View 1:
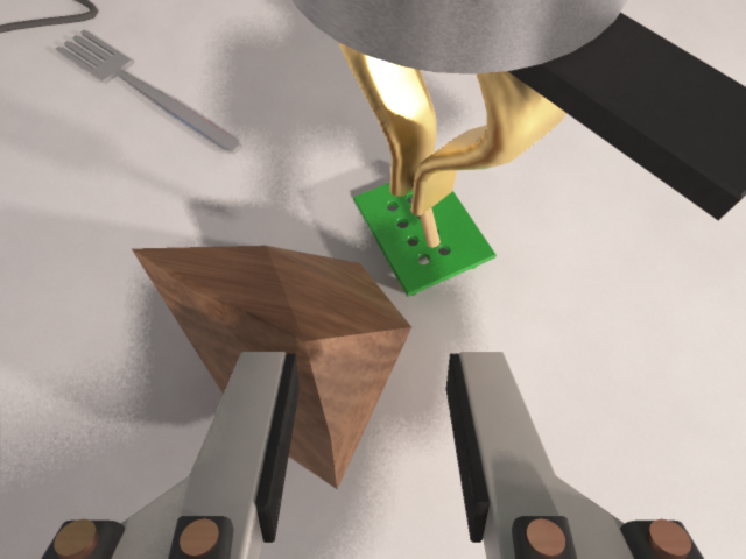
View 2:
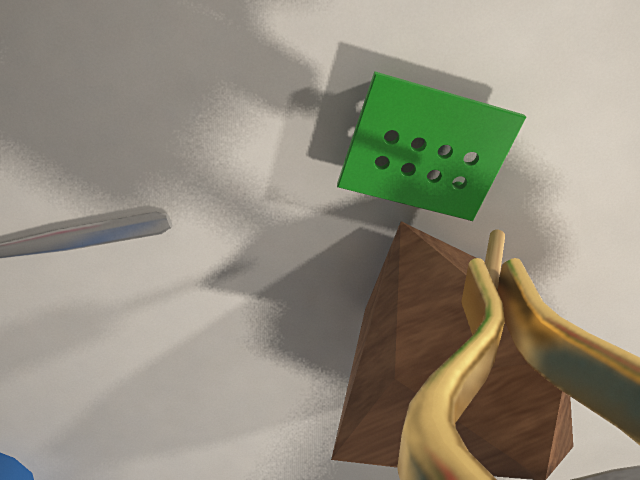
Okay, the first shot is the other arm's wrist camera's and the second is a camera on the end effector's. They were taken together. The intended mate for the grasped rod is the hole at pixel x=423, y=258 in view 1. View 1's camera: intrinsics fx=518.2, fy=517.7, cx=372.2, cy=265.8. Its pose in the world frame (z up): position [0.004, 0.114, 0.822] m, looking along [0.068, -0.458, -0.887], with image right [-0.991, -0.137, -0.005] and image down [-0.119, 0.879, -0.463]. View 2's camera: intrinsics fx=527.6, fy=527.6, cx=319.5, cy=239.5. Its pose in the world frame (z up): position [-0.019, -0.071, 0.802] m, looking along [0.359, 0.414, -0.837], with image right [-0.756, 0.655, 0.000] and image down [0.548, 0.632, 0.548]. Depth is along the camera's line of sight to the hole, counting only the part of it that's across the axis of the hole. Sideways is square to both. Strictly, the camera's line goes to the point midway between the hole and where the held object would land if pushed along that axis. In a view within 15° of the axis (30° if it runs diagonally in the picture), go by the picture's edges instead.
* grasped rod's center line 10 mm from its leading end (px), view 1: (428, 222)
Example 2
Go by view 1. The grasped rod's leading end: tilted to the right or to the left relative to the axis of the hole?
right
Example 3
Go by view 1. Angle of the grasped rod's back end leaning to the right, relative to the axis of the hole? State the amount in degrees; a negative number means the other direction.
-17
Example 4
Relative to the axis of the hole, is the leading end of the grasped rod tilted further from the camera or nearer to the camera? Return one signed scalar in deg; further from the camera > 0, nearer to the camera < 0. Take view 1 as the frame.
-11
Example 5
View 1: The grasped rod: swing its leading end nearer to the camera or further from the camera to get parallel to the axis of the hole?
further
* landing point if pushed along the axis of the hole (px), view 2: (476, 194)
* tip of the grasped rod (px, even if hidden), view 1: (433, 243)
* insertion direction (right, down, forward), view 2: [0.00, -0.55, 0.84]
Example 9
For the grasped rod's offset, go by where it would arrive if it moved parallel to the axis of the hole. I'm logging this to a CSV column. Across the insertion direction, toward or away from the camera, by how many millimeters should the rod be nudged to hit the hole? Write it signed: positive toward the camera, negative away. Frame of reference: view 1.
-7.1
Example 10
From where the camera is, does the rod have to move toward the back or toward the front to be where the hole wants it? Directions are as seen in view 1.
back
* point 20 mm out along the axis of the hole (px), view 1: (428, 231)
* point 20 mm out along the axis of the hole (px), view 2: (474, 214)
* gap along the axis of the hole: 24.5 mm
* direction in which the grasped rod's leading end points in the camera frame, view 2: [0.34, -0.55, 0.76]
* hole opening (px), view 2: (459, 183)
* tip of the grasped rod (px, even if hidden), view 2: (497, 234)
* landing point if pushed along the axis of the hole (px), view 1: (427, 276)
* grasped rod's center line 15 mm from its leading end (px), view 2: (492, 264)
